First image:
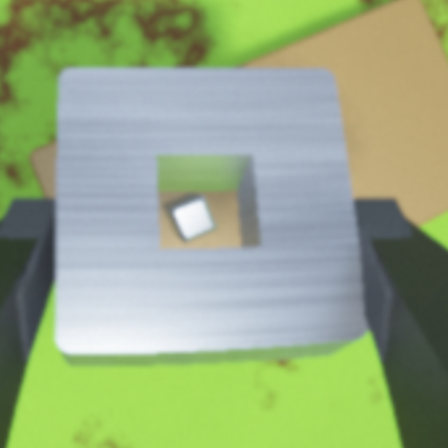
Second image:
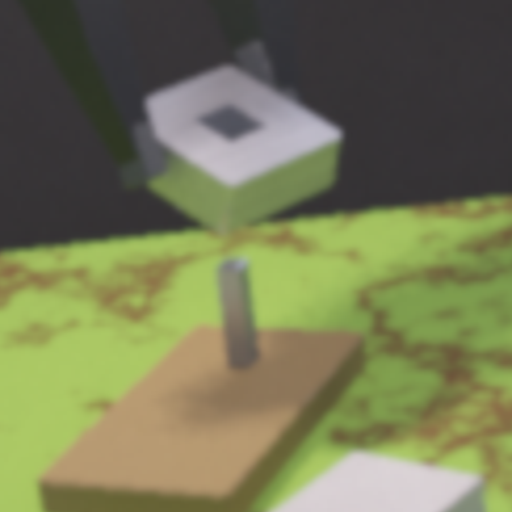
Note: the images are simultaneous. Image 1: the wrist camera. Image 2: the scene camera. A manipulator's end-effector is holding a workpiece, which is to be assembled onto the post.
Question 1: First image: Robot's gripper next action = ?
Swing the workpiece's back end 20.6° toward the bottom of the picture, pivoting on its leading end. Roll it 21.9° anticlockwise, as seen from its back end. Then slide it straight on.
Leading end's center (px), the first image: (196,232)
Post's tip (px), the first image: (193,219)
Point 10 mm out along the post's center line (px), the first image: (198,222)
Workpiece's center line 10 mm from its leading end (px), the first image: (202,215)
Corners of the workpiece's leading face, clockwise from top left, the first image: (63,111), (310,111), (340,355), (62,367)
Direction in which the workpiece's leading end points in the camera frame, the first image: [-0.11, 0.53, 0.84]
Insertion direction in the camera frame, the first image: [-0.10, 0.20, 0.97]
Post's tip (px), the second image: (231,262)
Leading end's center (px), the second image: (223,172)
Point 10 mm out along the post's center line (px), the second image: (227,230)
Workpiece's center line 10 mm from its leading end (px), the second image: (227,144)
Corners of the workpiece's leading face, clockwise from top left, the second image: (110,161), (223,114), (334,183), (223,237)
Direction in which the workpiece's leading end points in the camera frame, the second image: [-0.14, 0.82, 0.56]
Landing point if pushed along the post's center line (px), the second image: (234,259)
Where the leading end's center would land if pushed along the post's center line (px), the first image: (184,223)

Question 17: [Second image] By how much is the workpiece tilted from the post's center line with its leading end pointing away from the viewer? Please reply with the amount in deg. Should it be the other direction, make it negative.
16.4
